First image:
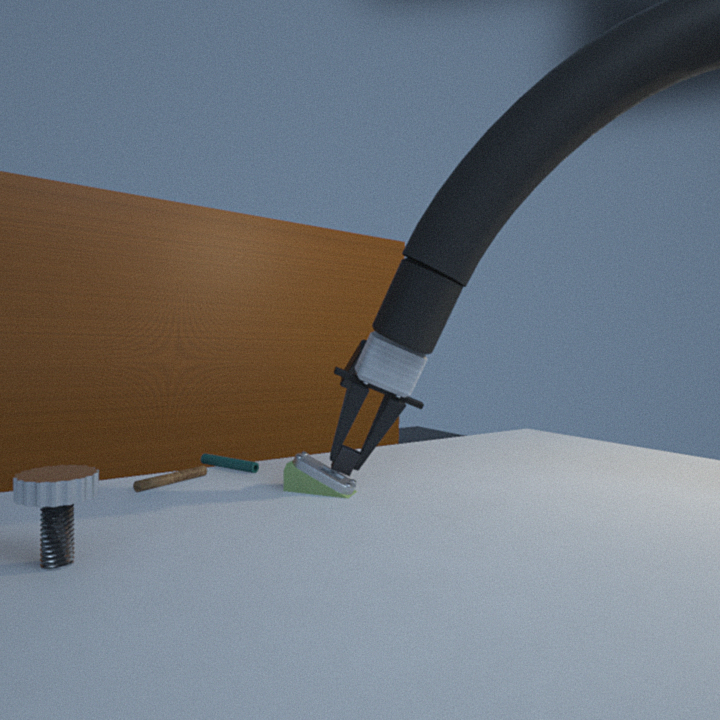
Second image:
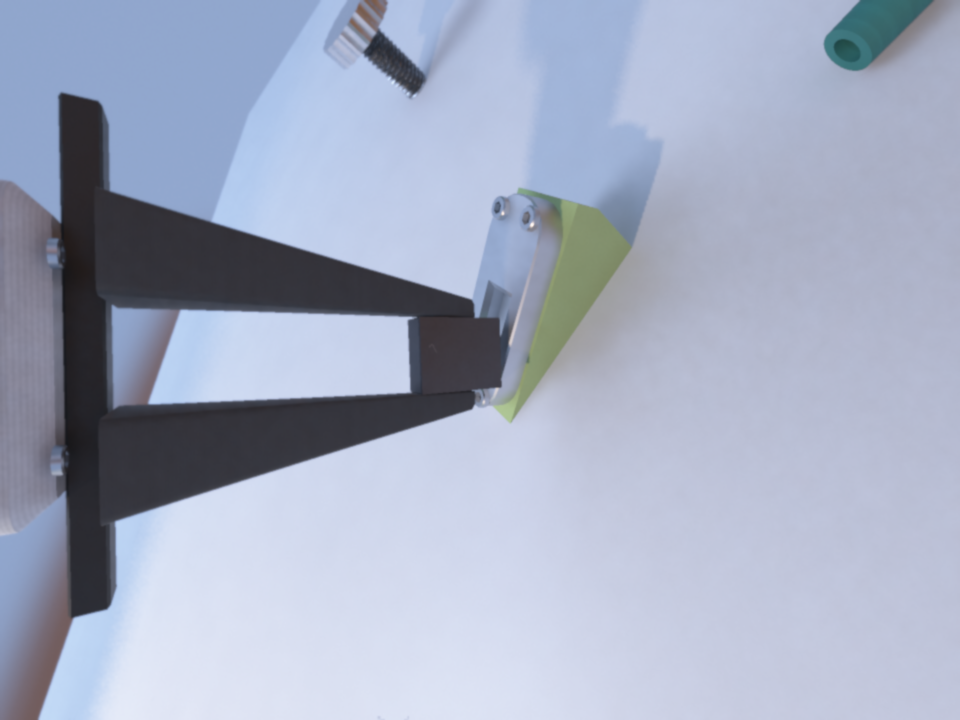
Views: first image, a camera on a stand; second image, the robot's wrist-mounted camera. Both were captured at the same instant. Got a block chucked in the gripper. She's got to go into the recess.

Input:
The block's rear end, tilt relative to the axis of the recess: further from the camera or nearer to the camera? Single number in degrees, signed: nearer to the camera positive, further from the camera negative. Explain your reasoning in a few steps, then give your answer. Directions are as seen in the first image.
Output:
If it were straight, the block would be seen about 70° from end-on
It's seen about 67° from end-on
Its rear end leans 70 - 67 = 3° nearer to the camera, so its leading end points further from the camera
So: +3
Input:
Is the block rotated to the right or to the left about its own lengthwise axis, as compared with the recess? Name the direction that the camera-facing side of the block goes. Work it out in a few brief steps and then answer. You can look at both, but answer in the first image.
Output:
Across its leading end, its midline runs from (330, 466) to (349, 474)
Matched to the recess, that would run from (331, 465) to (348, 476)
So it's rolled about 26° to the right
So: Right
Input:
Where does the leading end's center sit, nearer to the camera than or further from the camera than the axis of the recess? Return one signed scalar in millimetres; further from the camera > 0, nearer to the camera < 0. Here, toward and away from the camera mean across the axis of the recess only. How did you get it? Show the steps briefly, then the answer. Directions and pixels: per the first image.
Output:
The first image: leading end at (340, 470), recess at (331, 472)
The second image: leading end at (493, 352), recess at (489, 325)
Let g be the gap along the axis, d the offset away from the first image's camera, and s the offset to the right in the first image
s ≈ 6.9 mm
In the first image it looks 5.3 mm out along the axis: 0.94 g + 0.34 d = 5.3
In the second image it looks -1.5 mm out along the axis: 0.83 g - 0.56 d + 0.09 s = -1.5
Solving: g = 2.8 mm, d = 7.9 mm
So: +7.9
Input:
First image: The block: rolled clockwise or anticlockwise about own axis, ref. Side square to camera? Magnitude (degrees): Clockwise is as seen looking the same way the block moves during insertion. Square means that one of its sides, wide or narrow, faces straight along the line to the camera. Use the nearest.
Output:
15 degrees anticlockwise
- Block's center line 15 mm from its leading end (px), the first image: (346, 458)
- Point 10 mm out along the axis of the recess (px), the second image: (462, 324)
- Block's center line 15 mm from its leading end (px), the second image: (448, 354)
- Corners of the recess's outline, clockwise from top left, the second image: (490, 287), (507, 297), (489, 363), (474, 349)
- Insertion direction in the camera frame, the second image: [0.84, -0.01, 0.55]
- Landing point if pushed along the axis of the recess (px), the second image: (501, 352)
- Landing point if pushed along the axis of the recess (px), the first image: (338, 473)
